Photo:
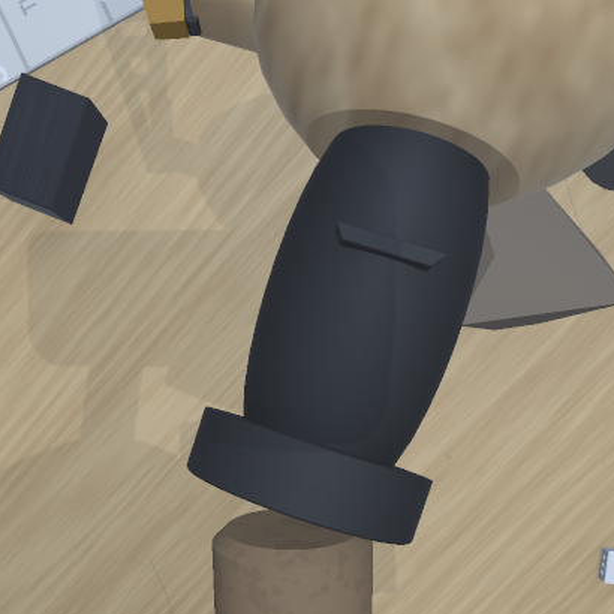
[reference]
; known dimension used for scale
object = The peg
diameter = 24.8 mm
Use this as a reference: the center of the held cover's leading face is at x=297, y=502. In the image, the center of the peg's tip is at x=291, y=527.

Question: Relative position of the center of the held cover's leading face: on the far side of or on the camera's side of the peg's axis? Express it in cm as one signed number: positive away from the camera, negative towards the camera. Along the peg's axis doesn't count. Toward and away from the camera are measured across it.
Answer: -0.7
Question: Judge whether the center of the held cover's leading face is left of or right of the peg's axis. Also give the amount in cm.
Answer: right, 0.1 cm
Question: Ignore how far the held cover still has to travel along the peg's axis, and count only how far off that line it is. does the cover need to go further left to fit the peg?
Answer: yes
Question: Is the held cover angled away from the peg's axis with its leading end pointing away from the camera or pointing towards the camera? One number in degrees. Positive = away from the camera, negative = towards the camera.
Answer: -9
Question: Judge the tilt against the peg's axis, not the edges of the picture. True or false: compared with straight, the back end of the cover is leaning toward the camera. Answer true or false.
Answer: false
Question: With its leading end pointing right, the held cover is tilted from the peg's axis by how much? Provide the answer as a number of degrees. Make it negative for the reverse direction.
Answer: -19
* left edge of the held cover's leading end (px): x=187, y=465
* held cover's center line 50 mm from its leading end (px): x=408, y=164
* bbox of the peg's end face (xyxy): [224, 508, 359, 549]
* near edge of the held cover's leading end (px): x=304, y=522
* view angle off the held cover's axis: 83°
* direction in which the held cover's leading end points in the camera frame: [-0.31, 0.95, 0.06]
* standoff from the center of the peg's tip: 0.6 cm
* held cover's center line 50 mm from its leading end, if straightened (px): x=291, y=133
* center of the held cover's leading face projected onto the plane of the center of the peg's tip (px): x=297, y=541
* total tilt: 21°
